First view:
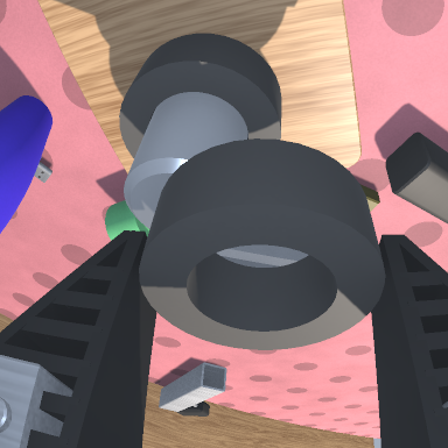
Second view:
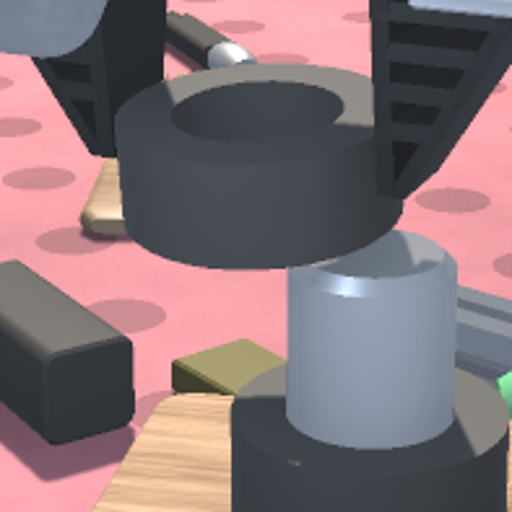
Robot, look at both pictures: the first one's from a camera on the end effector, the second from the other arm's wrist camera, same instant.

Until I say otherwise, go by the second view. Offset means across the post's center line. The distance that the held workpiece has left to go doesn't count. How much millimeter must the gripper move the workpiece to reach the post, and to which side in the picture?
15.7 mm to the right

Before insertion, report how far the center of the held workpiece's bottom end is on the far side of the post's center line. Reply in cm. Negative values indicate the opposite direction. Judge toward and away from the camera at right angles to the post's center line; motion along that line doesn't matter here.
0.68

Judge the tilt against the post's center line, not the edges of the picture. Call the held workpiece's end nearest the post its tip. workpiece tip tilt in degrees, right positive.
3

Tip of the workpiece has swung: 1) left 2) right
2

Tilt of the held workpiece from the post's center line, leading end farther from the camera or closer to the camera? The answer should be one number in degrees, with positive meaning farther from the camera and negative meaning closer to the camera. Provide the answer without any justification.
4
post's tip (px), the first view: (178, 210)
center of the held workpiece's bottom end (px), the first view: (263, 227)
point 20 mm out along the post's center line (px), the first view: (159, 296)
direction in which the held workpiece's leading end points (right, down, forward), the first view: [-0.03, -0.61, 0.80]
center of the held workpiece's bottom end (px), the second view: (263, 210)
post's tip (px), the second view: (372, 252)
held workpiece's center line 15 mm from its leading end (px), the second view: (257, 114)
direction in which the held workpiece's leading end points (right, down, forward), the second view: [0.05, 0.94, 0.35]
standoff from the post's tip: 0.37 cm
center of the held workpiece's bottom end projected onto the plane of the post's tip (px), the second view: (263, 234)
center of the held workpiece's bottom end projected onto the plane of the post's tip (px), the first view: (263, 212)
